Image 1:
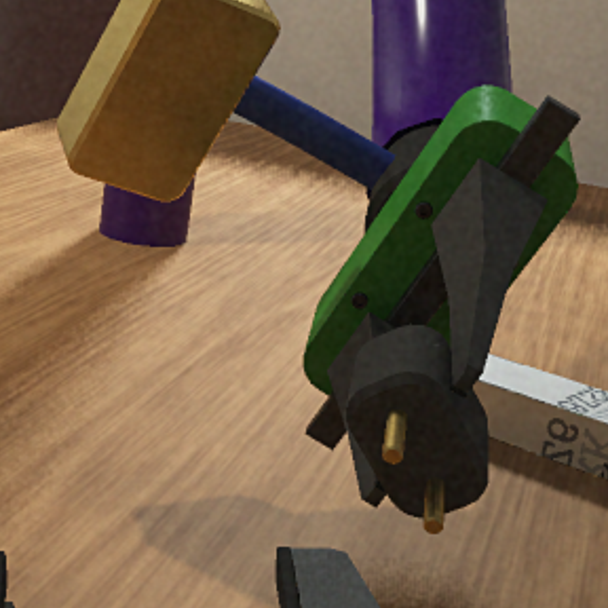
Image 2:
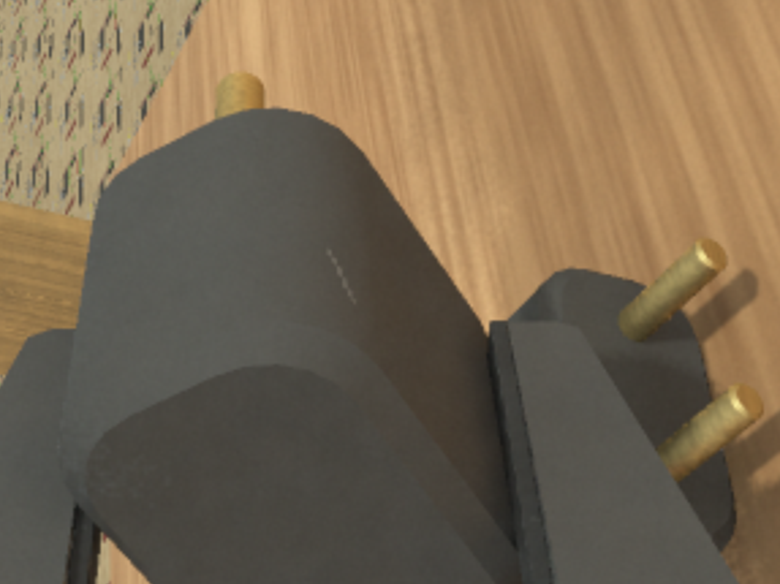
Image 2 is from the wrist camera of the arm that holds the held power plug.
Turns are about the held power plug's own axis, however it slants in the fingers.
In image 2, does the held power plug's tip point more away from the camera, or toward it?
away
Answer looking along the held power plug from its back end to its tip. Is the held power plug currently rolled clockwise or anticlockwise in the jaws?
anticlockwise
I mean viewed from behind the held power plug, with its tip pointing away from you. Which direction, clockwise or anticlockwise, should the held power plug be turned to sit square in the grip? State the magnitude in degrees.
clockwise, 30 degrees
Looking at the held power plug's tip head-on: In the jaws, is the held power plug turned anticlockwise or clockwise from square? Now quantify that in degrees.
clockwise, 30 degrees
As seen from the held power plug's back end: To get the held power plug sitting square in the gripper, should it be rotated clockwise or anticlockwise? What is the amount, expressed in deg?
clockwise, 30 degrees
